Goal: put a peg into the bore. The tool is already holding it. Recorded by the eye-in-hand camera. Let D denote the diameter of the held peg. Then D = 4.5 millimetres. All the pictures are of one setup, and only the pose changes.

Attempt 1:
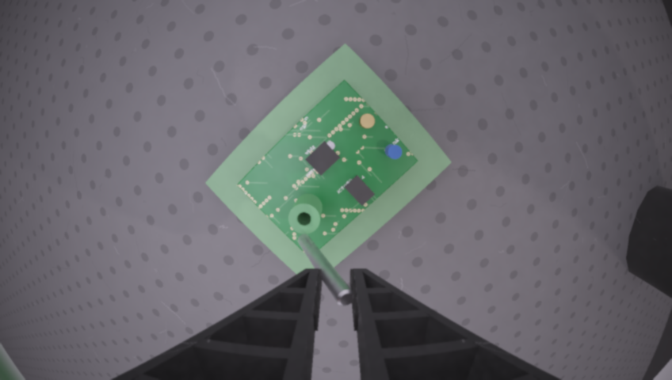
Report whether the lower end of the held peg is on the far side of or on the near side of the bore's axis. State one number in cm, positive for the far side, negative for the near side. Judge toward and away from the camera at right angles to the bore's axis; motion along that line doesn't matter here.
0.68
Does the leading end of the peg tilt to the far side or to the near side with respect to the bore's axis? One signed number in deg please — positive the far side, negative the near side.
7
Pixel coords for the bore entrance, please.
[304, 219]

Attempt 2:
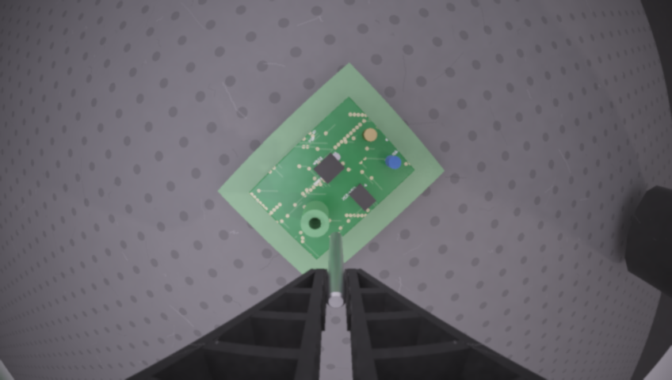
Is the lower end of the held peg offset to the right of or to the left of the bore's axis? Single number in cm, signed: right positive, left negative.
0.78
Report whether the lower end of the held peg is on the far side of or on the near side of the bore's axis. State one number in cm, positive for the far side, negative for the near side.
0.21
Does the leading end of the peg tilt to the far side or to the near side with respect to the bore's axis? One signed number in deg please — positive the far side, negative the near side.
-1
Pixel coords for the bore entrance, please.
[314, 223]

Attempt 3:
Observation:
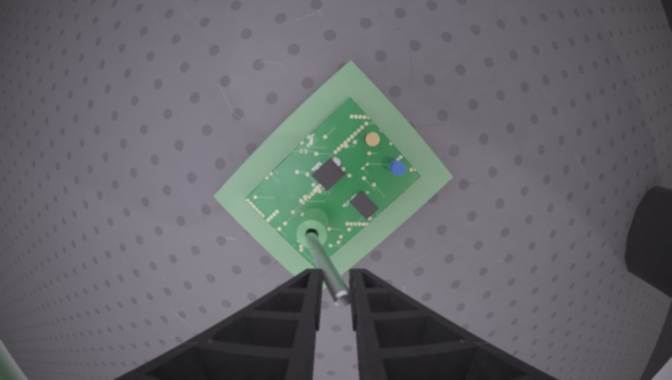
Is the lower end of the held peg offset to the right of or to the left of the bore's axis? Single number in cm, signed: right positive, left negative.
-0.01
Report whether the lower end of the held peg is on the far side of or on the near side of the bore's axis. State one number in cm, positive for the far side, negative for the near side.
-0.01
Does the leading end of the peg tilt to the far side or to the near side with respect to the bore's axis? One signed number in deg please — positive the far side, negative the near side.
4
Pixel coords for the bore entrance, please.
[311, 234]

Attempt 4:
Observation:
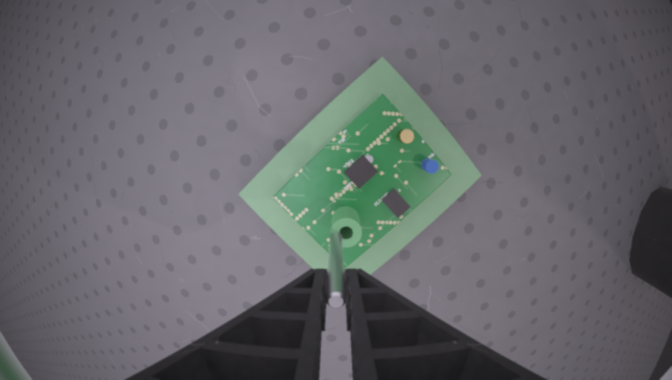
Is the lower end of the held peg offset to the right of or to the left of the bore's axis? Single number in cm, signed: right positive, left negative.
-0.36
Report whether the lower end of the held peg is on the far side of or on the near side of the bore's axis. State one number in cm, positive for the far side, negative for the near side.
0.14
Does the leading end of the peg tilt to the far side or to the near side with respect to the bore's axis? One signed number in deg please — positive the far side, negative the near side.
0
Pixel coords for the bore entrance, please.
[346, 233]

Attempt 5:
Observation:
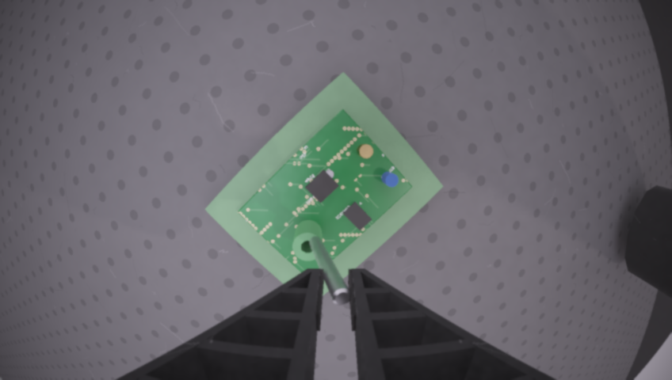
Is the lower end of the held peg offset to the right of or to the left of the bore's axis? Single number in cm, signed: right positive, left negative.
0.27
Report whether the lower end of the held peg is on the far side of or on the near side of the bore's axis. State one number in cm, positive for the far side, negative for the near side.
-0.32
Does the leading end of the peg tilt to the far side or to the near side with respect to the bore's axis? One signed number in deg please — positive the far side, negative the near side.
3
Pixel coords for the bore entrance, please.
[307, 247]

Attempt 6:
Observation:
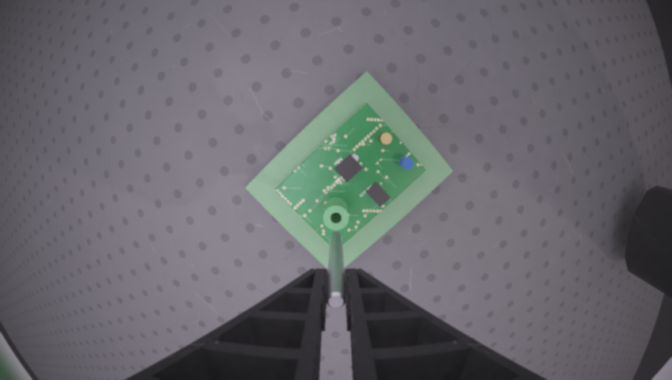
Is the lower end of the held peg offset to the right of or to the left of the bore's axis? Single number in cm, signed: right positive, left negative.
0.00
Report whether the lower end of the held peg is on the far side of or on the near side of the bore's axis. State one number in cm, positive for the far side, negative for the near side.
0.00
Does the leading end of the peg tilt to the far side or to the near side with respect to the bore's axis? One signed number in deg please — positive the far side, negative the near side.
0
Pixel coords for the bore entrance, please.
[335, 218]

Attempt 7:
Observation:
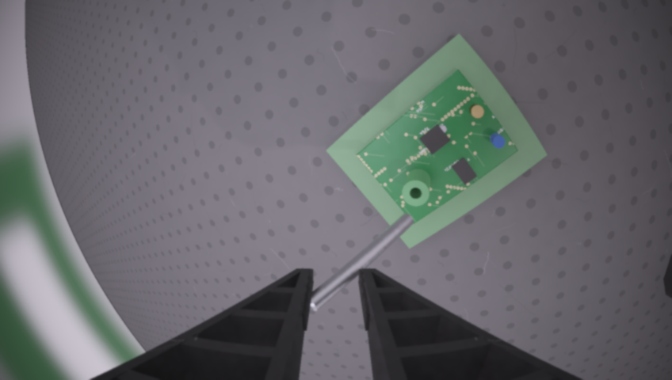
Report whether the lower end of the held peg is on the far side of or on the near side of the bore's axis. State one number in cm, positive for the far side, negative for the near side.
-0.23
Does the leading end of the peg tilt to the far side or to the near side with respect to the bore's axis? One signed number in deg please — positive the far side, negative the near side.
-19
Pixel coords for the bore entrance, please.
[415, 193]

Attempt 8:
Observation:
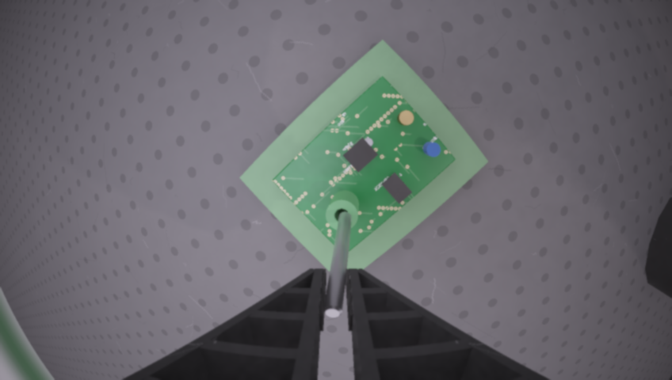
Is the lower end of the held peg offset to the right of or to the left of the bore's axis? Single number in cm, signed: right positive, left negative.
0.13
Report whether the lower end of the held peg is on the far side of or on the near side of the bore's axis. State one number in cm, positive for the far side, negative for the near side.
-0.03
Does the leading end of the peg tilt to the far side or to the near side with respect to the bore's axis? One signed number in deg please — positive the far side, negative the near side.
-16
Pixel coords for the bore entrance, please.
[341, 215]
